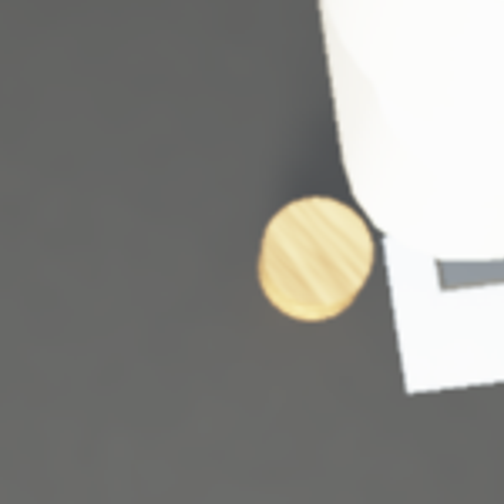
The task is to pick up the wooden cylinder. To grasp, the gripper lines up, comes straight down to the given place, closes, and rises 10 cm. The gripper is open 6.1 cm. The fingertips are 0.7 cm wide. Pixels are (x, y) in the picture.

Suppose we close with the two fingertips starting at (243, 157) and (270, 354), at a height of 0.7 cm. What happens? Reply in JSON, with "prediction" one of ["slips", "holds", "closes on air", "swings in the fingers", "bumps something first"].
{"prediction": "slips"}
